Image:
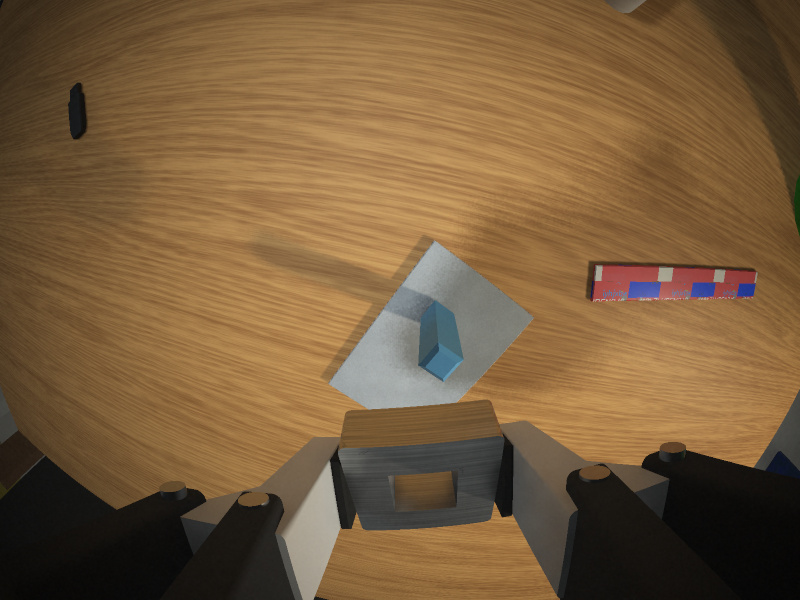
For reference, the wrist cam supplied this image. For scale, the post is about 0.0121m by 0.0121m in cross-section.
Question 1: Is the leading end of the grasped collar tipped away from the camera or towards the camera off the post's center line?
Towards
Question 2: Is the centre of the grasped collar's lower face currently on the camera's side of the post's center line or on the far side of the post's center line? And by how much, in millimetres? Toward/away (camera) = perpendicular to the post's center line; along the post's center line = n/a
Camera's side, 1.6 mm
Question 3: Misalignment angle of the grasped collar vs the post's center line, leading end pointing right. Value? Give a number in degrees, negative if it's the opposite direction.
-4
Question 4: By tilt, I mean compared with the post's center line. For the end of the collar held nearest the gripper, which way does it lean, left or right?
right
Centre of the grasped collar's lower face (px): (421, 454)
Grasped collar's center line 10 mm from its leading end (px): (424, 487)
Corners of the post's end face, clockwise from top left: (439, 350), (457, 363), (442, 378), (425, 367)
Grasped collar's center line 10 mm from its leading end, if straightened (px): (420, 485)
